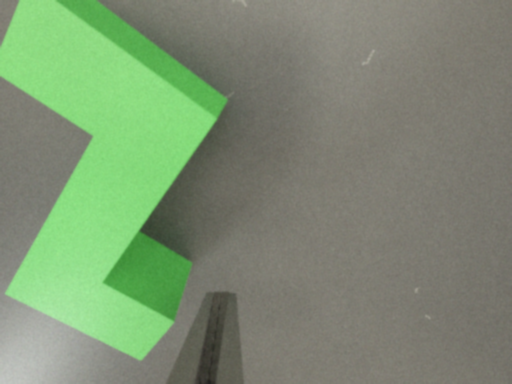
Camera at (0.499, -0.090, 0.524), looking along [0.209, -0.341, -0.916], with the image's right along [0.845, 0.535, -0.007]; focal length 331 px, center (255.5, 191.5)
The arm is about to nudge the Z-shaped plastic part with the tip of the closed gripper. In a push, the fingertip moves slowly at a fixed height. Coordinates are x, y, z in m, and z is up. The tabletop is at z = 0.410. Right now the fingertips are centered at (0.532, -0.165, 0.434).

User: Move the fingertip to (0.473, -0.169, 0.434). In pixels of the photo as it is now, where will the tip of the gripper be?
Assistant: (53, 230)

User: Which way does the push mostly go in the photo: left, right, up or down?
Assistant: left

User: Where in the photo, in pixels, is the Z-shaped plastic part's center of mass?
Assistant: (120, 193)

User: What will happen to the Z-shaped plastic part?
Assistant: It slides, and turns clockwise by about 35° (seen from above).
